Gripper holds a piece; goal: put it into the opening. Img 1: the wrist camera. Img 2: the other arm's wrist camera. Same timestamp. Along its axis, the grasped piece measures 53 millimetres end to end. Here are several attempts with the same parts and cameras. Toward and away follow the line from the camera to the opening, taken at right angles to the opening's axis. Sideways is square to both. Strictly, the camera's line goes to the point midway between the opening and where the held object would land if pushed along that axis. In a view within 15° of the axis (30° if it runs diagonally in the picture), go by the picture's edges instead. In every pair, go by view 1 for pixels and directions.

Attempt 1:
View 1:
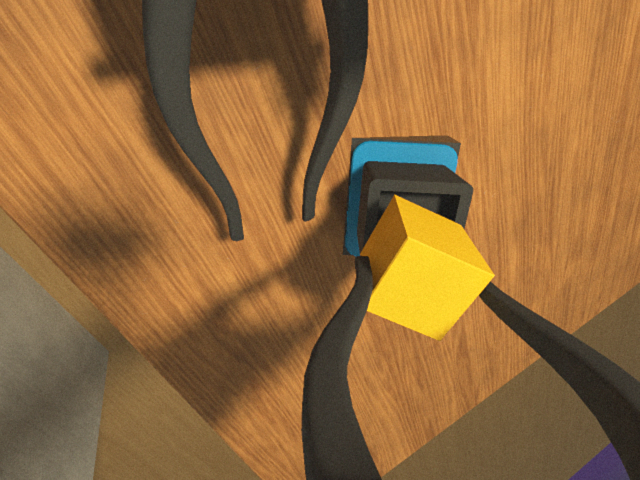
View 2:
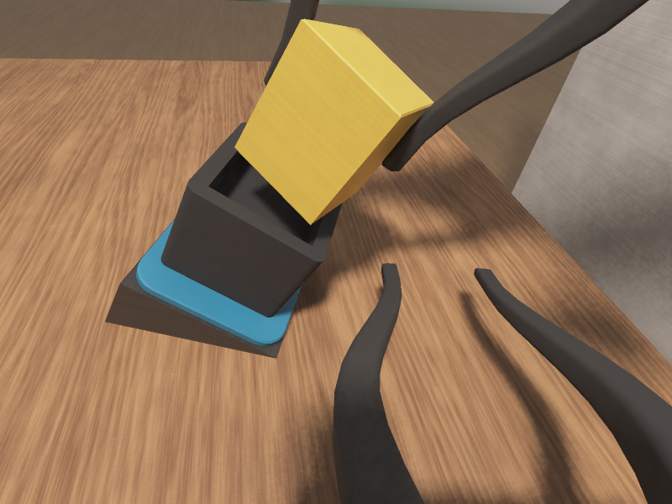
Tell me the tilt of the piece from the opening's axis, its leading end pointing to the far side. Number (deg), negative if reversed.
-1
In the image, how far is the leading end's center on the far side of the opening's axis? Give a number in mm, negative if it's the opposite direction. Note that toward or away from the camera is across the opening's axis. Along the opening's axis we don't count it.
0
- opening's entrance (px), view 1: [414, 229]
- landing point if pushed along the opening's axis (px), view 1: [405, 233]

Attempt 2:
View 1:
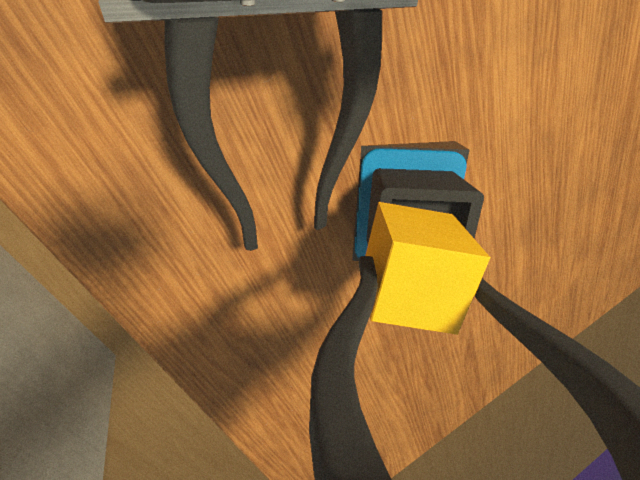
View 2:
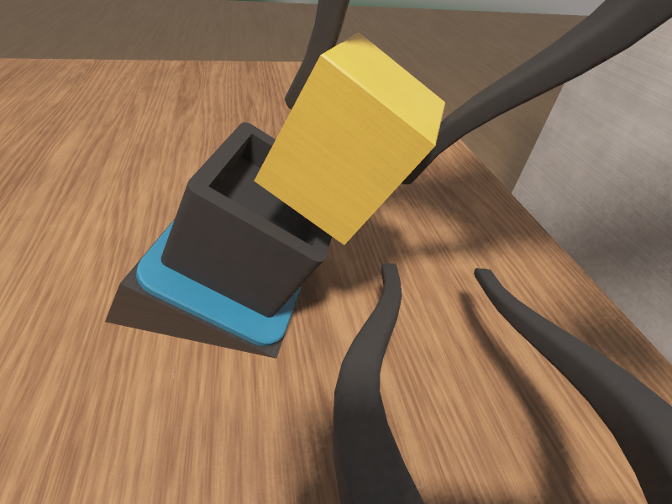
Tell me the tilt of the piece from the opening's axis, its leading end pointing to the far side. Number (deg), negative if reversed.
0
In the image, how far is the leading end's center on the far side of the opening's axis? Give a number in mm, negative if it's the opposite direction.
-8
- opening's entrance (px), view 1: [425, 236]
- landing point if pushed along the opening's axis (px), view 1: [402, 234]

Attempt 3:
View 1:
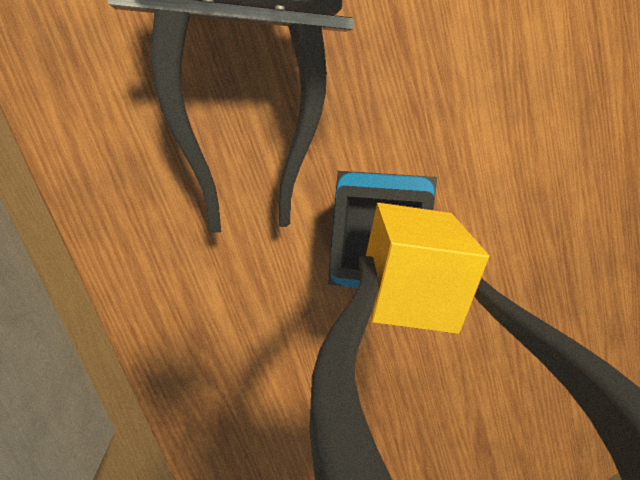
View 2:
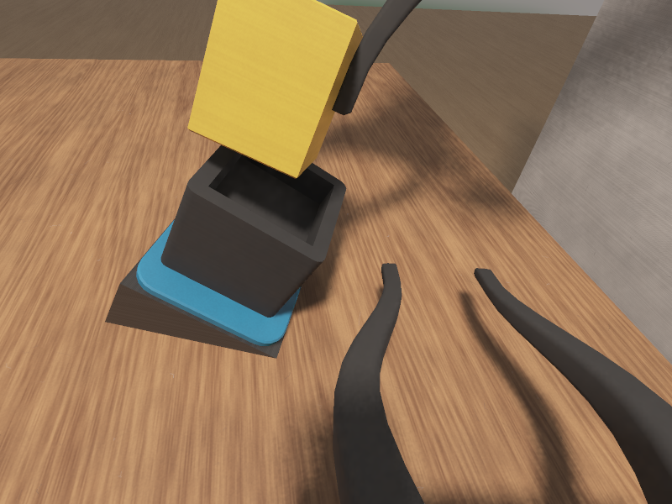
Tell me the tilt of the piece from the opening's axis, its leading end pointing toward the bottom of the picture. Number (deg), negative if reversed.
-19
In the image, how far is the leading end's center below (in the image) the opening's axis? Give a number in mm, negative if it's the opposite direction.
+2
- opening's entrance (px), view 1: [380, 236]
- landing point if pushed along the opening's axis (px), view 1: [404, 239]
